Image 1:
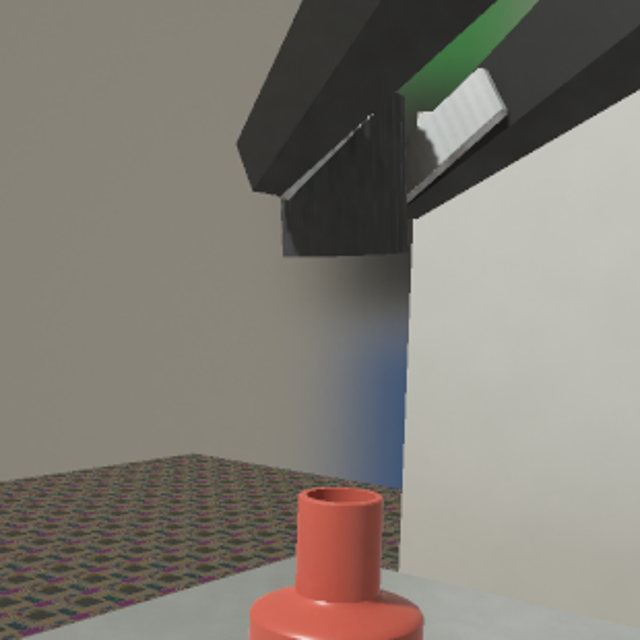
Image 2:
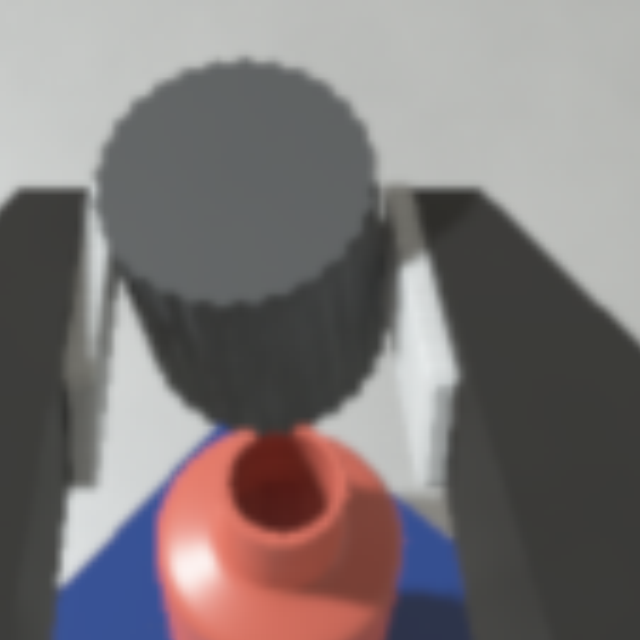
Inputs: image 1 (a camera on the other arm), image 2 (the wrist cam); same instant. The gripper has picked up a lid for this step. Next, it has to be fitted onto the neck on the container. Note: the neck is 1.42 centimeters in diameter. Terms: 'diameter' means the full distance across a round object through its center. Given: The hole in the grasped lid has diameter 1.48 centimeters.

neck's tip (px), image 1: (341, 495)
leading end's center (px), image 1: (345, 254)
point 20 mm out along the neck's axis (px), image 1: (345, 375)
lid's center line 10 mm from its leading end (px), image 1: (343, 191)
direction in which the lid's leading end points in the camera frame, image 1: [0.04, 0.99, 0.14]
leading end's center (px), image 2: (268, 323)
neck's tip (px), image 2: (281, 481)
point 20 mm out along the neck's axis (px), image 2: (283, 408)
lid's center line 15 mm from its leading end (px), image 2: (248, 239)
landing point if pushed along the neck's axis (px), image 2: (267, 486)
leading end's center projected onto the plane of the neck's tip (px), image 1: (336, 496)
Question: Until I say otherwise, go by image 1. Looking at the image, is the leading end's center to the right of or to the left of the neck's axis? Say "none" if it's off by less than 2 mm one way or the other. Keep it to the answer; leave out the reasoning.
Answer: none
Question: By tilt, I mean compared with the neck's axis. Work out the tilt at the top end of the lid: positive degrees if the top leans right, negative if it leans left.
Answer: -4°
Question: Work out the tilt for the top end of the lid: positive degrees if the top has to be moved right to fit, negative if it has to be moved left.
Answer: +4°
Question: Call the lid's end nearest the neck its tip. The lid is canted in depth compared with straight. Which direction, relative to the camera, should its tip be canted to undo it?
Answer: Toward the camera
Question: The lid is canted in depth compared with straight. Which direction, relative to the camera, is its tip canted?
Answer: Away from the camera
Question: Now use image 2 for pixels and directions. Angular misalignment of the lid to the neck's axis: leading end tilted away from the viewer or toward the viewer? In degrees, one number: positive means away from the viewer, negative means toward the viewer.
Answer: 1
